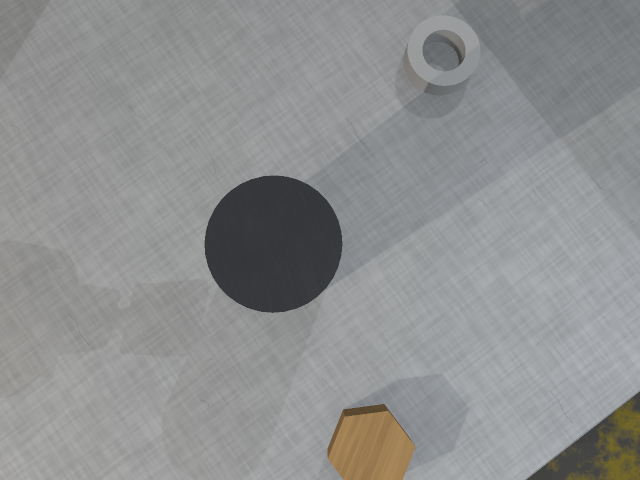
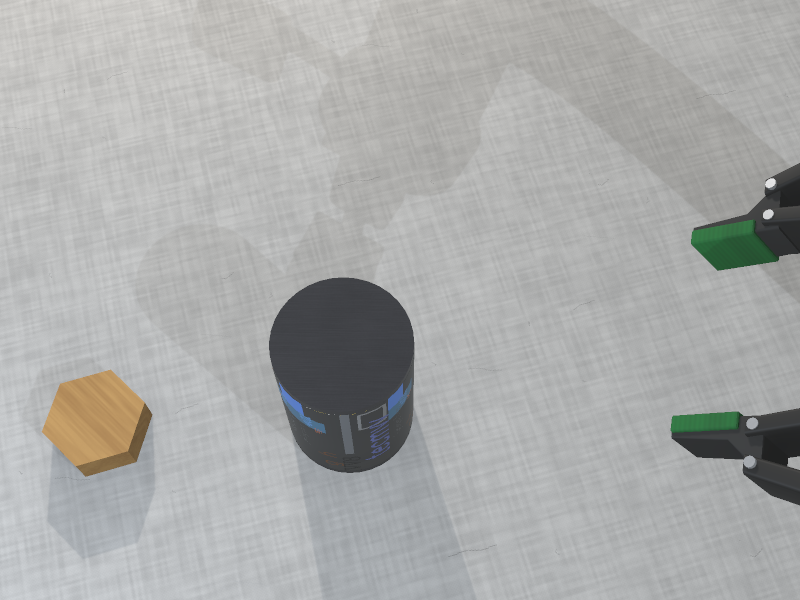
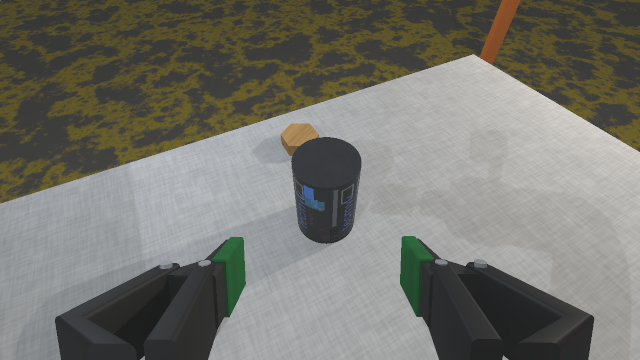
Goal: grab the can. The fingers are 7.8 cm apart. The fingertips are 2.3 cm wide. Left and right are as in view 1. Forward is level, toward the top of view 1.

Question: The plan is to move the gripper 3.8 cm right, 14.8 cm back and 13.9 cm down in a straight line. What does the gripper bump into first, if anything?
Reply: The can
